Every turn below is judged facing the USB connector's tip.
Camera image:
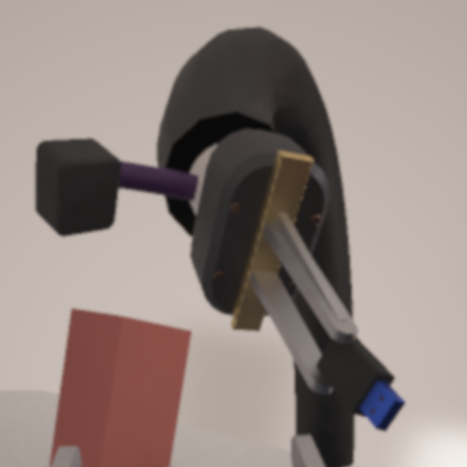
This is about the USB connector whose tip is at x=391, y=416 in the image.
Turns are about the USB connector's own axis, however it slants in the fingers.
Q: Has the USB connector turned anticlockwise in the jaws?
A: no
